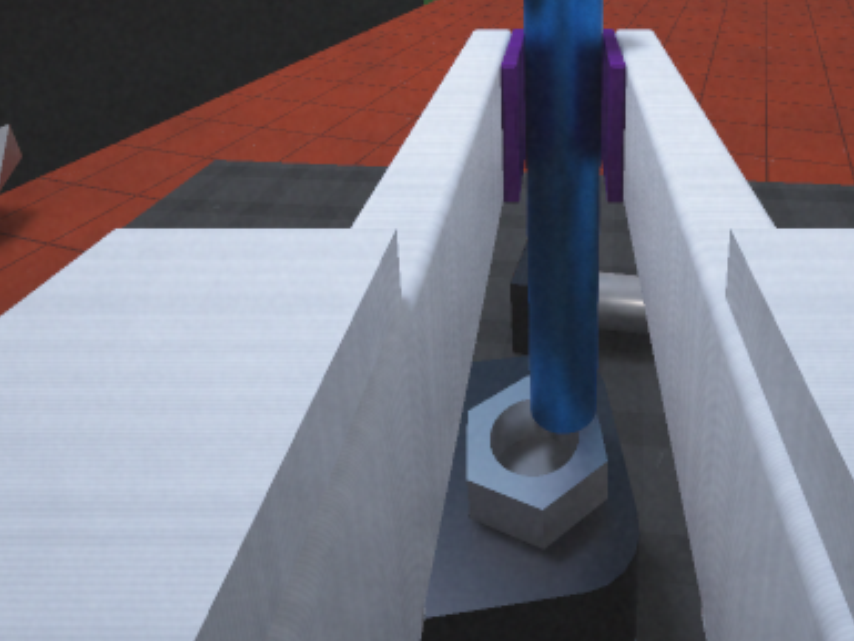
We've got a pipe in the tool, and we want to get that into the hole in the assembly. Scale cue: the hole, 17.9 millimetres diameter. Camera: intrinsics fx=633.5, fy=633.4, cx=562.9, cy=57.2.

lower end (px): (563, 406)
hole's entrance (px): (534, 435)
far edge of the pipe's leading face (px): (562, 381)
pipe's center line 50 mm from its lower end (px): (563, 189)
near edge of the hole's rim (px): (534, 476)
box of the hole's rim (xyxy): [490, 398, 579, 476]
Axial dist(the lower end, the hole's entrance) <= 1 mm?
yes
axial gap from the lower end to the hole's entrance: 0 mm
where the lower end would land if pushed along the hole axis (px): (563, 407)
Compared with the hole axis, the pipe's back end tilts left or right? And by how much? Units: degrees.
right, 1°
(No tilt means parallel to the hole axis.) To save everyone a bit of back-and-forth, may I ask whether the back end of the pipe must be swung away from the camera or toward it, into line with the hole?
Toward
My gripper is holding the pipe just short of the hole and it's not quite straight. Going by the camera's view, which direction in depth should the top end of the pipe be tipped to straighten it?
Toward the camera
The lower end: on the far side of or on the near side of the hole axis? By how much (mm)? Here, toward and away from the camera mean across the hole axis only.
far side, 6 mm
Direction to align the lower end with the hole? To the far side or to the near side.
near side
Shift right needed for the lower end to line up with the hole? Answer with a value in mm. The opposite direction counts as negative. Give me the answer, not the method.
-6
